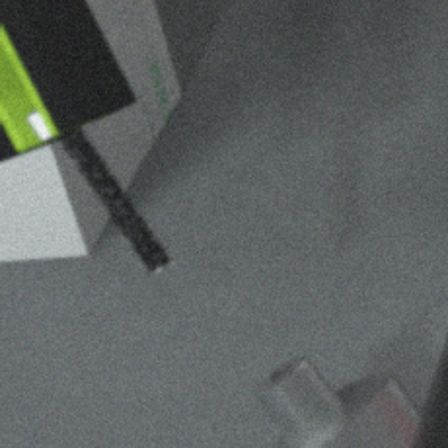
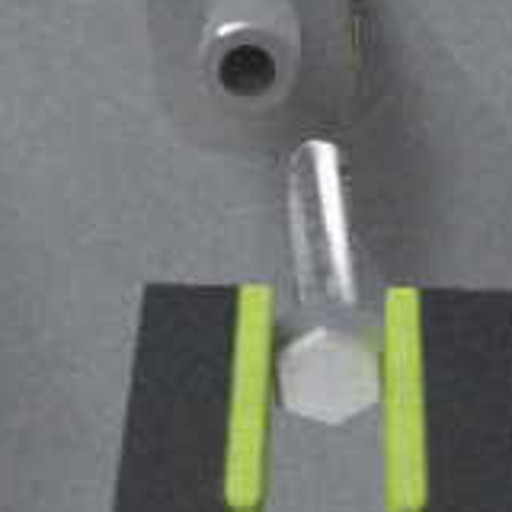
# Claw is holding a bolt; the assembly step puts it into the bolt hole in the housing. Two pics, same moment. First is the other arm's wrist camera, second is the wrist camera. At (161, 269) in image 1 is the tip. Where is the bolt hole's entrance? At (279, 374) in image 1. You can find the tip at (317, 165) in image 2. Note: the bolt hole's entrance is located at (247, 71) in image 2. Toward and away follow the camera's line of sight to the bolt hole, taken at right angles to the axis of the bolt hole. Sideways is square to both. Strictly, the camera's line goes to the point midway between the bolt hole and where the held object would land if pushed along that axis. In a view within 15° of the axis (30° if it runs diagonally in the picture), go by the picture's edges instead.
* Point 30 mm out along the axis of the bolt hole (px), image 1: (161, 221)
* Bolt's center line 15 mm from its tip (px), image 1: (106, 187)
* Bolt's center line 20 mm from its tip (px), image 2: (324, 300)
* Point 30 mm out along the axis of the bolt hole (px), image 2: (227, 205)
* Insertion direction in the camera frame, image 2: [0.01, -0.53, 0.85]
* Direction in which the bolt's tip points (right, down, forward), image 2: [-0.03, -0.61, 0.79]
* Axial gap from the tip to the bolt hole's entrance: 23.1 mm
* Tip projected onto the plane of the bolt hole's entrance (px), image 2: (321, 67)
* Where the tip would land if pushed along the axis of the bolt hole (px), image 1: (251, 384)
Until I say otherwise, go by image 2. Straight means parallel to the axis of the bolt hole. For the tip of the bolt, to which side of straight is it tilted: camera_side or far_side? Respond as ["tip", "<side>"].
["tip", "camera_side"]
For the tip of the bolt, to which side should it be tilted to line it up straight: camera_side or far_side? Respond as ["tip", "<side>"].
["tip", "far_side"]
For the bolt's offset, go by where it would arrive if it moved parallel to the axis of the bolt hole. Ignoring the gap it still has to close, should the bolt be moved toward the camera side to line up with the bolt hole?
No
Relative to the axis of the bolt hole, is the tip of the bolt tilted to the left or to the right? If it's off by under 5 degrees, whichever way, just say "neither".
neither
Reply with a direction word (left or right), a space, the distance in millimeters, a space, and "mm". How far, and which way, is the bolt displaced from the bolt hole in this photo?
right 7.1 mm
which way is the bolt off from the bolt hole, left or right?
right
